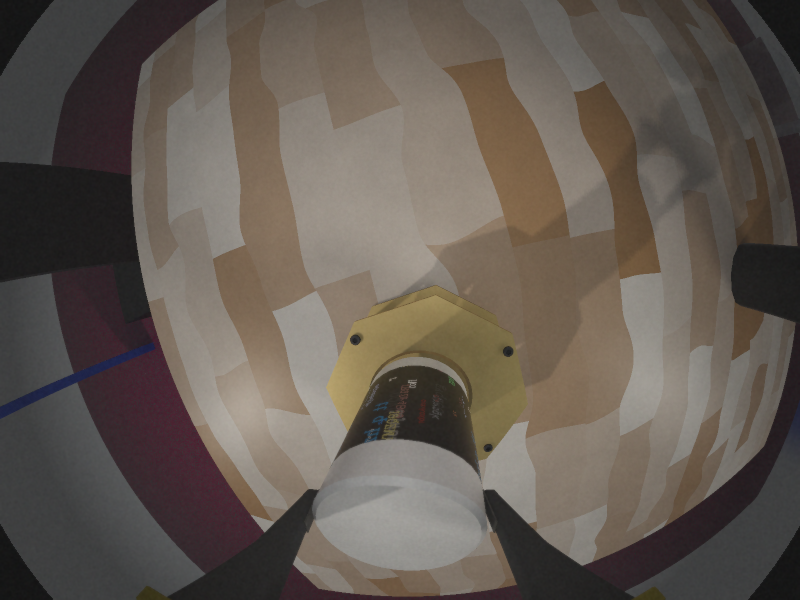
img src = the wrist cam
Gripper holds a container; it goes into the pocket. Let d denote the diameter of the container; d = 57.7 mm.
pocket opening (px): [420, 398]
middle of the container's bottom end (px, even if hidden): [417, 400]
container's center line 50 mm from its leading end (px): [409, 455]
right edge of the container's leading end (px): [462, 405]
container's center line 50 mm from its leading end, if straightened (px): [409, 454]

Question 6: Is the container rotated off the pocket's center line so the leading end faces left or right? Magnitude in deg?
0 deg

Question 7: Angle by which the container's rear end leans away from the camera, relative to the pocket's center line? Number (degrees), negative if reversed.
0

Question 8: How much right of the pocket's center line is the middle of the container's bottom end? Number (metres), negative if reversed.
-0.001
